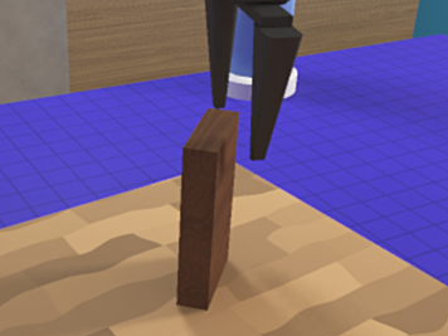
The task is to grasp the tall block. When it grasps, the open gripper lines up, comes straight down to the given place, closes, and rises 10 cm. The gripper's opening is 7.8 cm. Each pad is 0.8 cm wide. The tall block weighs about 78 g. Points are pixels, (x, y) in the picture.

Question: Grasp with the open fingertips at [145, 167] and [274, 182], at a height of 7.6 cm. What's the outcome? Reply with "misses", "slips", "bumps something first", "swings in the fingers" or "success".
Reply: success
